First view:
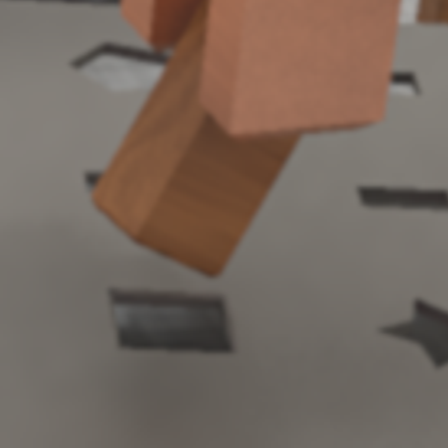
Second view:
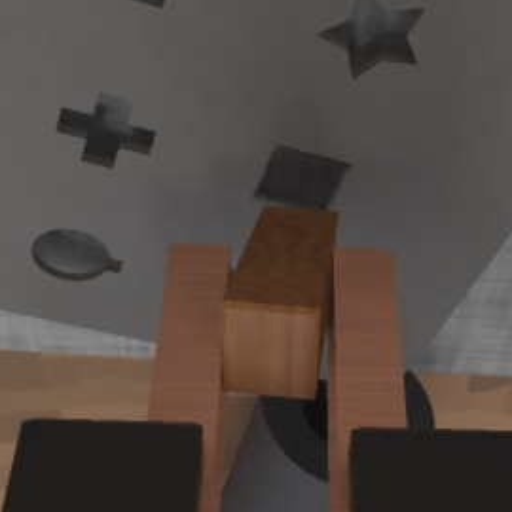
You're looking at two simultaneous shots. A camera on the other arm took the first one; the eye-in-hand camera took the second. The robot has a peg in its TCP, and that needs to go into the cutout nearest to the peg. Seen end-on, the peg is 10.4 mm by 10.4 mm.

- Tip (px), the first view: (151, 241)
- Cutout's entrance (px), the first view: (172, 320)
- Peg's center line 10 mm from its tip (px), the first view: (204, 150)
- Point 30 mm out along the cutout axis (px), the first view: (206, 35)
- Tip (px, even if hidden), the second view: (299, 243)
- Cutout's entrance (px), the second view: (301, 182)
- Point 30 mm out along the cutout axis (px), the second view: (300, 352)
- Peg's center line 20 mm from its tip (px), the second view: (285, 293)
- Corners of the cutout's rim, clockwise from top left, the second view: (277, 146), (351, 166), (323, 216), (253, 198)
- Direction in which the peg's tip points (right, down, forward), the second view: [0.10, -0.29, 0.95]
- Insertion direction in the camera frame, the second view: [0.02, -0.73, 0.69]
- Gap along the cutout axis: 8.9 mm
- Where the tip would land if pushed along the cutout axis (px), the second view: (300, 198)
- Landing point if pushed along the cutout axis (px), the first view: (142, 323)
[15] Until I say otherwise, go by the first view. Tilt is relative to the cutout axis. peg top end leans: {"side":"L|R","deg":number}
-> {"side":"R","deg":23}
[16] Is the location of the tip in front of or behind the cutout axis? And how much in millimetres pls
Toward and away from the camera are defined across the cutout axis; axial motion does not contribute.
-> In front, 1.3 mm
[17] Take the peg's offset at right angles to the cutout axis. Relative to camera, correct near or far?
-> Far
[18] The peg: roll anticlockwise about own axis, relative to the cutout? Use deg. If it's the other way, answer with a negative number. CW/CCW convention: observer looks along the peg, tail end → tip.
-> +18
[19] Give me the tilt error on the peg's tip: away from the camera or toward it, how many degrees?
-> Toward the camera, 19°
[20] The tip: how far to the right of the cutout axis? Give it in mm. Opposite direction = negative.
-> -2.9
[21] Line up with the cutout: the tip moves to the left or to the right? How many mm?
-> Right, 2.9 mm
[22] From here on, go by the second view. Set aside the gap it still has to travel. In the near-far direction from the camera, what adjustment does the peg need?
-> Move it nearer the camera.
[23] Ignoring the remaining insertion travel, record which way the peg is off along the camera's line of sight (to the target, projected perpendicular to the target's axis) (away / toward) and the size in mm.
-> Away, 3.1 mm
